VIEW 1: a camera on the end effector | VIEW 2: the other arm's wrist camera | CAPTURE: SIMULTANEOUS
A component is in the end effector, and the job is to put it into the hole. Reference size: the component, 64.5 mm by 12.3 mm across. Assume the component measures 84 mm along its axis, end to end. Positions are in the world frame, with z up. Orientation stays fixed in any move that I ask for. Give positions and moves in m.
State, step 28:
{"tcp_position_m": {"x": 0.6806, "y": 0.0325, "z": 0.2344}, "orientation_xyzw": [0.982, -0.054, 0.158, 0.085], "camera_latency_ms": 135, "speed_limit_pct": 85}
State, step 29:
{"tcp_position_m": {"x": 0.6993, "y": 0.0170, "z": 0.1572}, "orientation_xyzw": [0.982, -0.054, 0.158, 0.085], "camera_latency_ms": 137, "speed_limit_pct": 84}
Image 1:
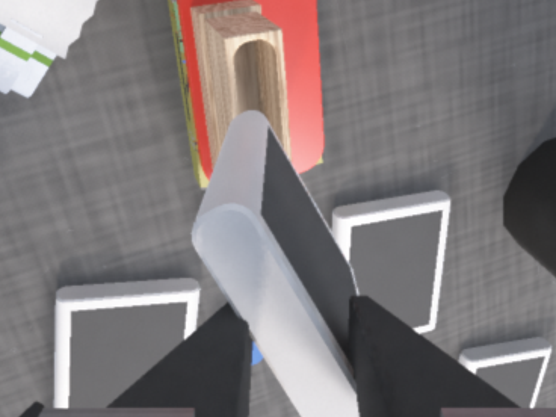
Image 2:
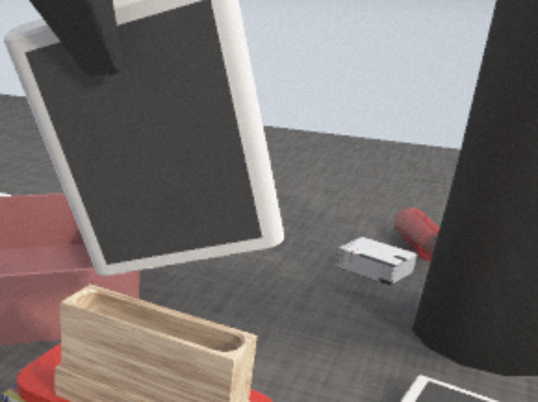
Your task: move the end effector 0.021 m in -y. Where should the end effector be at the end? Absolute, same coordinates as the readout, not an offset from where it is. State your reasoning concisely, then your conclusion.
Now at {"x": 0.6993, "y": 0.0170, "z": 0.1572}
Move by {"x": 0.0000, "y": -0.0210, "z": 0.0000}
x: 0.6993 + 0.0000 = 0.6993
y: 0.0170 - 0.0210 = -0.0040
z: 0.1572 + 0.0000 = 0.1572
=> {"x": 0.6993, "y": -0.0040, "z": 0.1572}
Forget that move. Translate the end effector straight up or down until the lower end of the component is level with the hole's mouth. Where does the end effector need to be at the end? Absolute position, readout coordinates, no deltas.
{"x": 0.6993, "y": 0.0170, "z": 0.1289}
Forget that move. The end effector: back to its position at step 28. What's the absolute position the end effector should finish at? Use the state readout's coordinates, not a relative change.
{"x": 0.6806, "y": 0.0325, "z": 0.2344}
